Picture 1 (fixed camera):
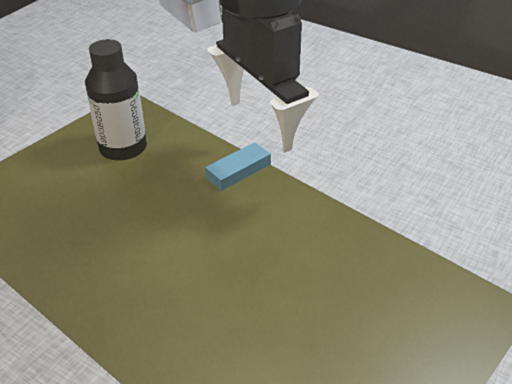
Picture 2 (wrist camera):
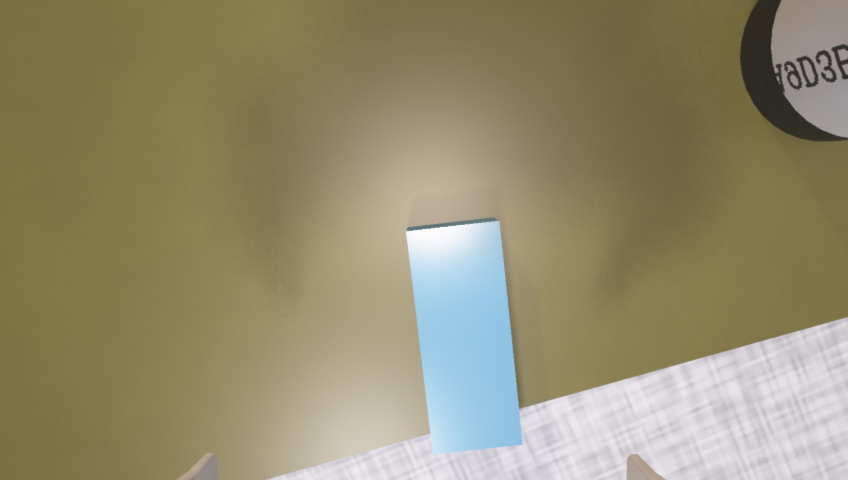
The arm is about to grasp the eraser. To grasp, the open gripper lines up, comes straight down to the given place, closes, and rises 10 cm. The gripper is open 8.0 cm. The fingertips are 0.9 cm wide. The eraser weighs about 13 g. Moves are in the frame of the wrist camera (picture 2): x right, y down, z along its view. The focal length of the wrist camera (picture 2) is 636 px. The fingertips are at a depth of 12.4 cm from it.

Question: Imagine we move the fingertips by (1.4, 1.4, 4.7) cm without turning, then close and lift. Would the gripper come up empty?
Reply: Yes.
